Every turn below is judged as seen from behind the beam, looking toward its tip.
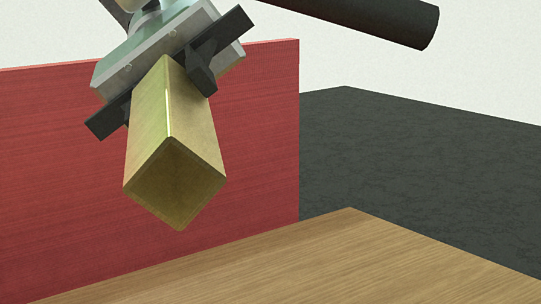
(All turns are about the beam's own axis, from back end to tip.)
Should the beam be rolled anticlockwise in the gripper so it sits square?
Yes
